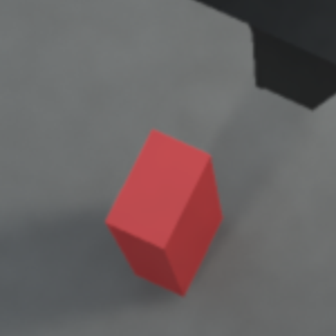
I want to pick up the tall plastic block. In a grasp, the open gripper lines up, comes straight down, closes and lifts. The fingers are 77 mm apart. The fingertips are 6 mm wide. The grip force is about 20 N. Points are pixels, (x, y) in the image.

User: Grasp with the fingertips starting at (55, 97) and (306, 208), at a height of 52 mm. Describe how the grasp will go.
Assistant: It's held firmly, and lifts cleanly.
